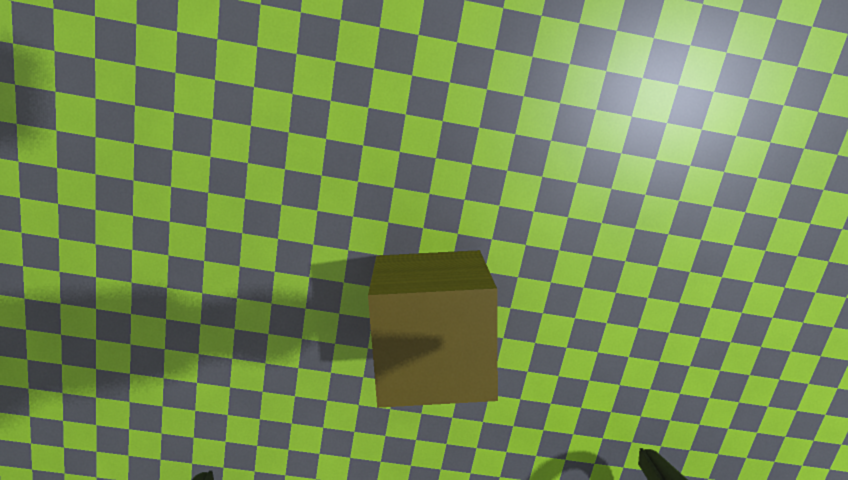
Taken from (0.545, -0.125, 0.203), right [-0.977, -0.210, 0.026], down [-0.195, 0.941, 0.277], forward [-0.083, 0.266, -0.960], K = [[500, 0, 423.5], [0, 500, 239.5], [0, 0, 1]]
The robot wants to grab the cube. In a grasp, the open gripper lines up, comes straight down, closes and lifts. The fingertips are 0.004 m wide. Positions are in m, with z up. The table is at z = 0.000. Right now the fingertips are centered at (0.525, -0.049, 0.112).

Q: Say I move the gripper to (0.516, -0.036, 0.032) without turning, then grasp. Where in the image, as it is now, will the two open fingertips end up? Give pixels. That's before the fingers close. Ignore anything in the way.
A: (316, 355) and (559, 343)

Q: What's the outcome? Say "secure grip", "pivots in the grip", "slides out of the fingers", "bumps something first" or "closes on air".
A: secure grip
